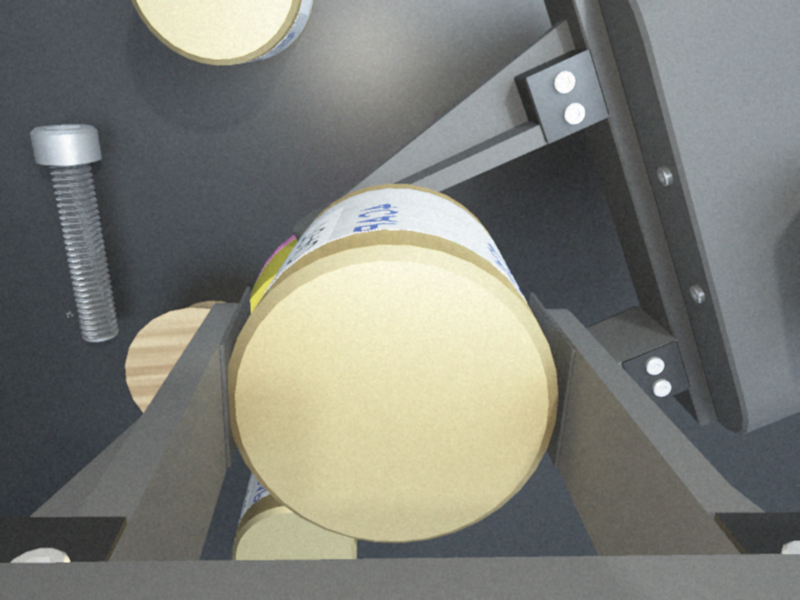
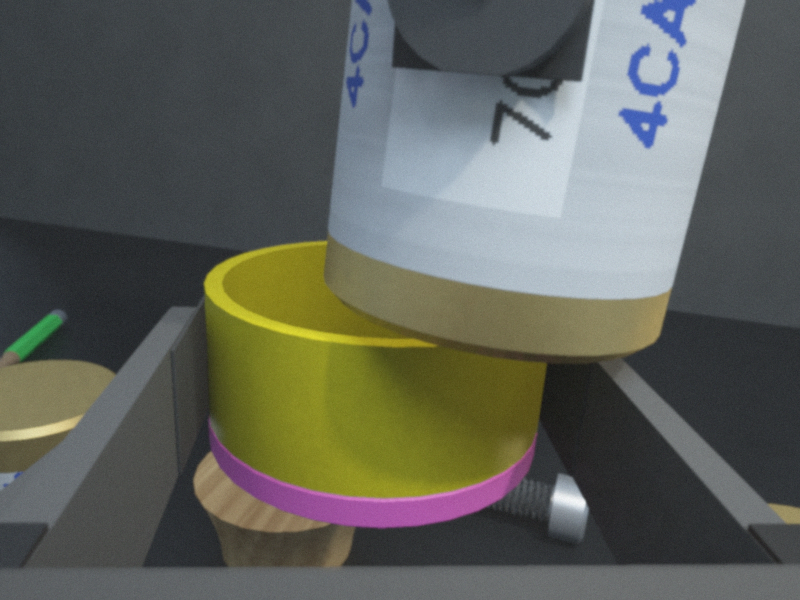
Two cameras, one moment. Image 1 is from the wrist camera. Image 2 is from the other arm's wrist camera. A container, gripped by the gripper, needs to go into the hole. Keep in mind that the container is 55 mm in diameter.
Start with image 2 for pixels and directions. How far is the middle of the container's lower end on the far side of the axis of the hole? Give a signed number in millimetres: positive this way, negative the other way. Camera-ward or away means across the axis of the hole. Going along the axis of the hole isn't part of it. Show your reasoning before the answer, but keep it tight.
Image 2: leading end at (485, 304), hole at (381, 280)
Image 1: leading end at (396, 289), hole at (355, 364)
Let g be the gap along the axis, d the offset away from image 2's camera, and s the offset to the right in image 2
s ≈ 19.1 mm
In image 2 it looks -3.1 mm out along the axis: 0.96 g + 0.29 d - 0.02 s = -3.1
In image 1 it looks 10.2 mm across the axis (right is positive): -0.95 d - 0.3 s = 10.2
Solving: g = 2.2 mm, d = -16.8 mm
Answer: -16.8
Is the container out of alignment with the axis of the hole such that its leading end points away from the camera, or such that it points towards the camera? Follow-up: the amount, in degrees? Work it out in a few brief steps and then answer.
If it were straight, the container would be seen about 72° from end-on
It's seen about 75° from end-on
Its tail end leans 75 - 72 = 3° away from the camera, so its leading end points towards the camera
Answer: towards, 3°
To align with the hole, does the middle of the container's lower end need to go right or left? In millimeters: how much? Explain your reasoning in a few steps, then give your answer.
Leading end at (485, 304), hole at (381, 280)
Gap along the axis ≈ 2.3 mm
Pushed straight in, it lands at (484, 317)
Its miss has a component of 104.3 px right
Scale that way ≈ 5.47 px/mm
Offset = 104.3 / 5.47 = 19.1 mm
Answer: left, 19.1 mm
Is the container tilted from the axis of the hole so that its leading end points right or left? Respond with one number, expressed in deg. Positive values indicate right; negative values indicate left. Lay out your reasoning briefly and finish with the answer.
Leading end at (485, 304)
30 mm back along its center line: (517, 122)
If it were straight, that would be at (505, 121)
The difference has a component of 13.4 px right
At about 6.47 px/mm, that's 13.4 / 6.47 = 2.1 mm
Its tail end leans asin(2.1 / 30) = 4° that way, so its leading end points left
Answer: -4
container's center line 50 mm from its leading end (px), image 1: (393, 372)
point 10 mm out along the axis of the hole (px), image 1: (355, 382)
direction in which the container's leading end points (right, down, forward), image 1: [0.01, -0.32, 0.95]
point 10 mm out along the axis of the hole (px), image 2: (384, 230)
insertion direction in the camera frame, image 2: [-0.06, 0.95, 0.31]
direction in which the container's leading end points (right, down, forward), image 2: [-0.13, 0.95, 0.27]
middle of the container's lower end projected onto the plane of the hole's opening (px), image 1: (395, 285)
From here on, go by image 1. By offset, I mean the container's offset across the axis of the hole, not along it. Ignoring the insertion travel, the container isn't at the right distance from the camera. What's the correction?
Move it farther from the camera.
